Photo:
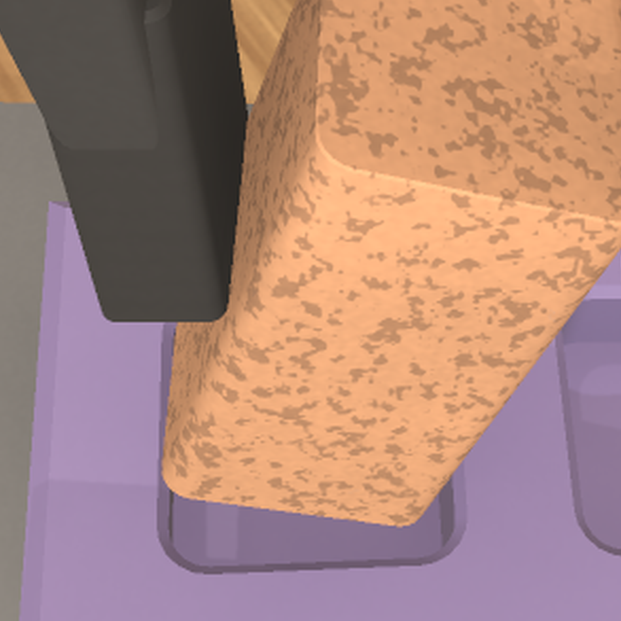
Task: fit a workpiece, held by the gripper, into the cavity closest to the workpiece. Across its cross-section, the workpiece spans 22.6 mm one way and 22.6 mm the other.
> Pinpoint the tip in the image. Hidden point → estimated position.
[300, 393]

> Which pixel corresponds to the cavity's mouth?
[312, 422]

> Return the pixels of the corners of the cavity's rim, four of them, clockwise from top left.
[173, 300], [440, 296], [459, 552], [167, 564]

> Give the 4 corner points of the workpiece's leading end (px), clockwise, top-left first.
[182, 263], [423, 305], [424, 531], [158, 495]

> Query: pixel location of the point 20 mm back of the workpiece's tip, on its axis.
[369, 269]

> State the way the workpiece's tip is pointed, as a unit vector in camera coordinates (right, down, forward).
[-0.36, 0.60, 0.71]

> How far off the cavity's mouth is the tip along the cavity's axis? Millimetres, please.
4.7 mm

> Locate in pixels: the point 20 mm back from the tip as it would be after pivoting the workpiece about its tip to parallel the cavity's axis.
[310, 288]

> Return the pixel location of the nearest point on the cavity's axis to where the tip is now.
[314, 401]

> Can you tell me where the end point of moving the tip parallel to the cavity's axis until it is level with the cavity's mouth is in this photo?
[298, 414]

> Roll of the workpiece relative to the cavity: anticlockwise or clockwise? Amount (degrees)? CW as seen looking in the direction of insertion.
clockwise, 5°

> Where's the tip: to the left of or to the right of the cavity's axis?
left

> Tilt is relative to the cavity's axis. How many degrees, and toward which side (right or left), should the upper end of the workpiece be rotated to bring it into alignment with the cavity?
13° to the left

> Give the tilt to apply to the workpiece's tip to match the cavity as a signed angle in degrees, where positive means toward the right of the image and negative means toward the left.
+13°

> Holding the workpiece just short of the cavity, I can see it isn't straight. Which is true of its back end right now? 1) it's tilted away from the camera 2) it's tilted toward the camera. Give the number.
1

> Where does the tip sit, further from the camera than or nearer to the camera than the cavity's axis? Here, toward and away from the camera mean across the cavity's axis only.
further

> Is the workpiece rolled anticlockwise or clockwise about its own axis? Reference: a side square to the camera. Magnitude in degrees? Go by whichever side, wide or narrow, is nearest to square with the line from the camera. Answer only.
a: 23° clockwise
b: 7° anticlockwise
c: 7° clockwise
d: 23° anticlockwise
d
